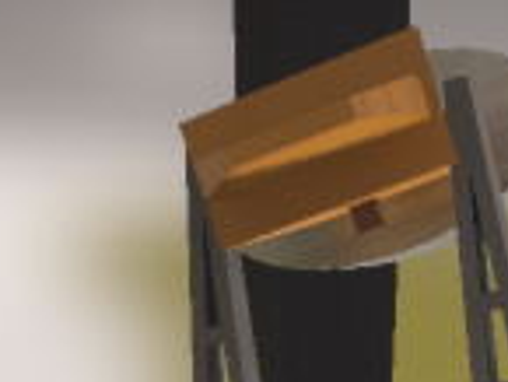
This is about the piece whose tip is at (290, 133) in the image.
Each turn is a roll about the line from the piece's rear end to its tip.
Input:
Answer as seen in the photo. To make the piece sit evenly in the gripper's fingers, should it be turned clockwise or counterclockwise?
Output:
clockwise
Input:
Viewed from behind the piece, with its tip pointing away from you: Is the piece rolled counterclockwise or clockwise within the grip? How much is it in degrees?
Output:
11.6° clockwise
